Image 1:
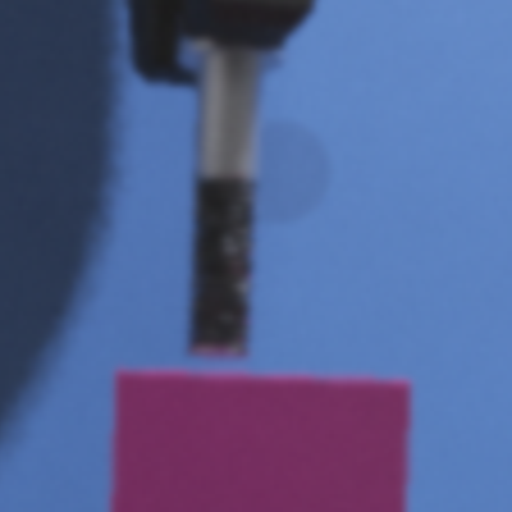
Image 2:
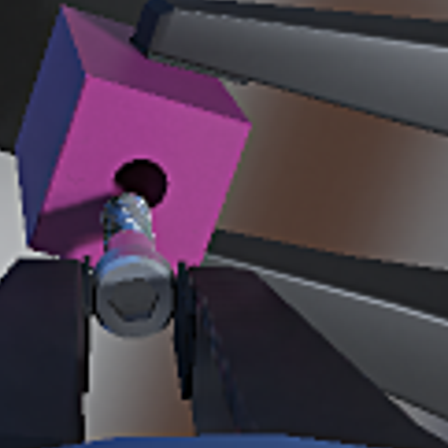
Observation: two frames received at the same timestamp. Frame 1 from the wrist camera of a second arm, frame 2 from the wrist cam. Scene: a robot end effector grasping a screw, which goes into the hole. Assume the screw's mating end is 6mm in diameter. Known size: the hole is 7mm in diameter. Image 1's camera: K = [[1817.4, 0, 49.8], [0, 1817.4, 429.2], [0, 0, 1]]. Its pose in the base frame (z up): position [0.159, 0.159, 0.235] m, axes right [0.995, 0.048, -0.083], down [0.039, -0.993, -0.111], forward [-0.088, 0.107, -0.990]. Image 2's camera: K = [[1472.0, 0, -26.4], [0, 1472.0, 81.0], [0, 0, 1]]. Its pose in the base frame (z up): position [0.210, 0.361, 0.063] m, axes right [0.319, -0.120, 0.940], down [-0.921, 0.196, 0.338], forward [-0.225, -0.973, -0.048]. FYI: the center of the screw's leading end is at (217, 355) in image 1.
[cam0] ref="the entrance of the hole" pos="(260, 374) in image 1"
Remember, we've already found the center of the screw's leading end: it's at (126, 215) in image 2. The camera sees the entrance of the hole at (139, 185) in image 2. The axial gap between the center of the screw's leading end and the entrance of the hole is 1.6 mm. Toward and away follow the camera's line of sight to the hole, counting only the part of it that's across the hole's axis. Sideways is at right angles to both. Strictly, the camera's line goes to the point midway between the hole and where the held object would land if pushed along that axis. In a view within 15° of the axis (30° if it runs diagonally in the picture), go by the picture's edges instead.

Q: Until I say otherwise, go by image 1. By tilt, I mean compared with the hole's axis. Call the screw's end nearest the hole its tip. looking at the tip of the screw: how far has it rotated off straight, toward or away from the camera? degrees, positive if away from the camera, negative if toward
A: -5°

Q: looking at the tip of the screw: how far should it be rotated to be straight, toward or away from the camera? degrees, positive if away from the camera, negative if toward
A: +5°
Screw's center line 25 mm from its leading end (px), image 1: (230, 72)
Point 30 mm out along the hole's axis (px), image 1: (274, 26)
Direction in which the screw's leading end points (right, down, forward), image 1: [-0.05, 1.00, -0.06]
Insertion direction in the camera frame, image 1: [-0.04, 1.00, 0.03]
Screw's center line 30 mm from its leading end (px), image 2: (134, 298)
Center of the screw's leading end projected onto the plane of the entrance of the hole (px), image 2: (124, 210)
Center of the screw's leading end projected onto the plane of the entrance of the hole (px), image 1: (217, 373)
